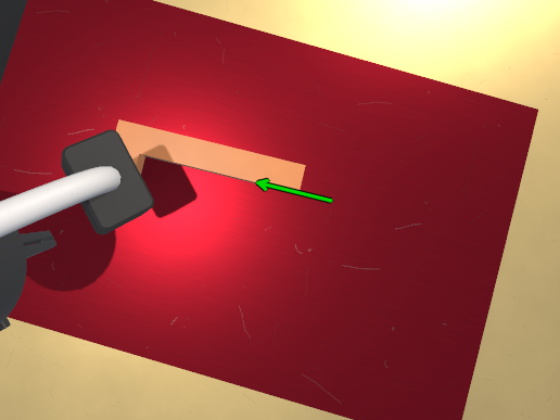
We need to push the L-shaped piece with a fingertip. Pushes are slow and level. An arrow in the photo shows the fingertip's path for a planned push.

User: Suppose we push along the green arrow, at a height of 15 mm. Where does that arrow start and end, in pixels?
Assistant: From (330, 200) to (258, 182)

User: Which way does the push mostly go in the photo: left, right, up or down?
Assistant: left

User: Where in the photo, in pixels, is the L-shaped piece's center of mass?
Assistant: (186, 164)

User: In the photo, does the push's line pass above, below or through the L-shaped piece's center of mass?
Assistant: Through it

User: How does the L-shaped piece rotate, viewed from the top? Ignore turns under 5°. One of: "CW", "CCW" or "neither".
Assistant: neither
